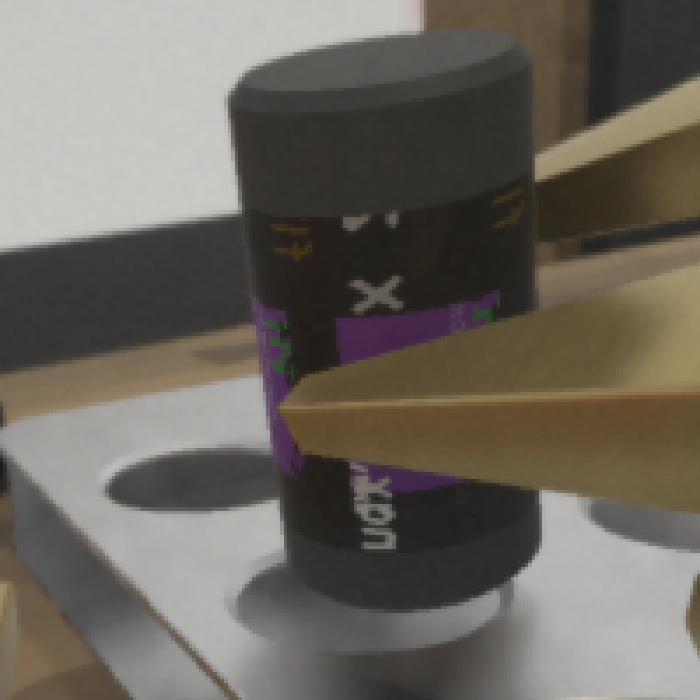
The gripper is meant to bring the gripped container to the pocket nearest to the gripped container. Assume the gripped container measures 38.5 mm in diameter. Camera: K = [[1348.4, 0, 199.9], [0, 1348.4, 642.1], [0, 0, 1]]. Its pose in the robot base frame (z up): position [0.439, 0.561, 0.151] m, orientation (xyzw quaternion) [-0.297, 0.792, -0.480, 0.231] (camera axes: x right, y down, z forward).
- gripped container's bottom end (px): [412, 553]
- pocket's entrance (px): [367, 588]
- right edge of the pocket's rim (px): [501, 584]
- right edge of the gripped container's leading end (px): [528, 544]
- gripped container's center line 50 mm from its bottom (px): [387, 224]
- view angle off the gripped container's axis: 61°
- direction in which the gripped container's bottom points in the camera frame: [0.15, 0.84, 0.52]
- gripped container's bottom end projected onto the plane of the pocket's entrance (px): [412, 583]
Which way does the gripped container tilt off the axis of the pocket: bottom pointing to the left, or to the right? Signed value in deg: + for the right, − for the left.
3
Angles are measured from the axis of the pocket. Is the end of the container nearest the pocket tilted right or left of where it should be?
right
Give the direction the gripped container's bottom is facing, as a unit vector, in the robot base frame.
[0.02, -0.12, -0.99]
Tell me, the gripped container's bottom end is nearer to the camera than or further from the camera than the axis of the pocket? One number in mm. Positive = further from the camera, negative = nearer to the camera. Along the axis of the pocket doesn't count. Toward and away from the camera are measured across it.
1.3
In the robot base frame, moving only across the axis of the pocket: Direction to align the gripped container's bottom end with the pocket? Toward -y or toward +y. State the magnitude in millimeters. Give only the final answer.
+y, 5.2 mm
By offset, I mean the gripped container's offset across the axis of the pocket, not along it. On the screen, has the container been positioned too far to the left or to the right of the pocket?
It has been positioned too far to the right.
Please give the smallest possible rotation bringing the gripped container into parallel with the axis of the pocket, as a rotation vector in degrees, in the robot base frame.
[7, 1, 0]
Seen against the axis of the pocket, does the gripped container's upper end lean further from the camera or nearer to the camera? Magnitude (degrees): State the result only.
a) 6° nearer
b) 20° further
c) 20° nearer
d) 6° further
a
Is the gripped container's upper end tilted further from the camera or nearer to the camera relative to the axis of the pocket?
nearer
